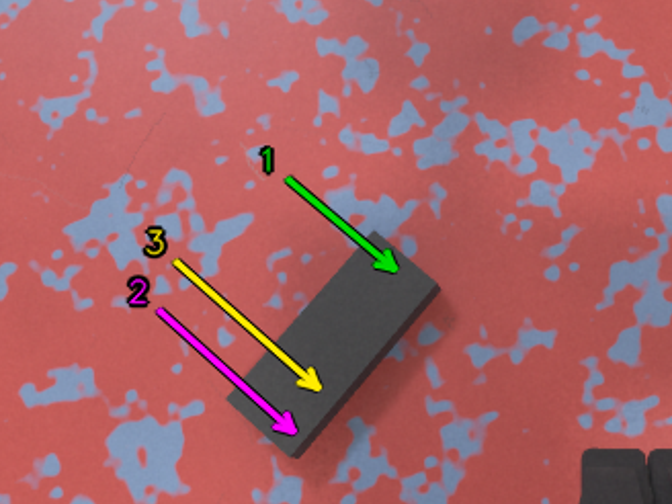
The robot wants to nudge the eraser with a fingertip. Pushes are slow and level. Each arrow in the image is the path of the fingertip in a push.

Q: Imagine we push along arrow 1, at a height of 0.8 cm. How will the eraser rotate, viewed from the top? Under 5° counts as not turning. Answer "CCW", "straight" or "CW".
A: CW
